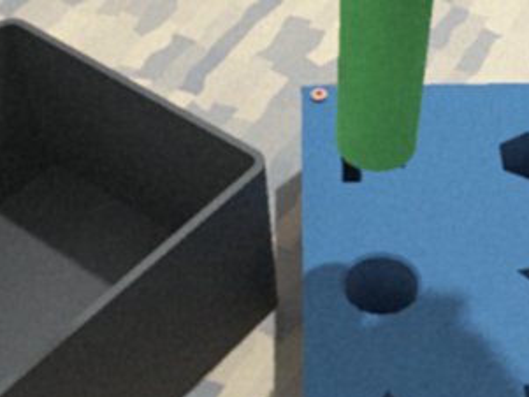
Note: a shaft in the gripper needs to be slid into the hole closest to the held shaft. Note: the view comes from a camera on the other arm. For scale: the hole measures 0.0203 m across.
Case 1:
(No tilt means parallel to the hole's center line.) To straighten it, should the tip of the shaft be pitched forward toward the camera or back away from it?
The tip should be pitched forward toward the camera.
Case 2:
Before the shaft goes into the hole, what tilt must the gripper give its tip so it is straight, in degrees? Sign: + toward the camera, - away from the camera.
+2°
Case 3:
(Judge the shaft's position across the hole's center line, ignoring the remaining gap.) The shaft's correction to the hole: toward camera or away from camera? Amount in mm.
Toward camera, 12.7 mm.
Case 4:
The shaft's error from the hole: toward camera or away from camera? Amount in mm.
Away from camera, 12.7 mm.
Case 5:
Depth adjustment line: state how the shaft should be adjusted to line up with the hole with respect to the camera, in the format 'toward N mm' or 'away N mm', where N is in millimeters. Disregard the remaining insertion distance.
toward 12.7 mm
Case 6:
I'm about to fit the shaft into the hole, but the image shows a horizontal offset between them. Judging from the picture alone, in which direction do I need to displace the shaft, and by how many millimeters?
Right, 2.1 mm.
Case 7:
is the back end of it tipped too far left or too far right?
right
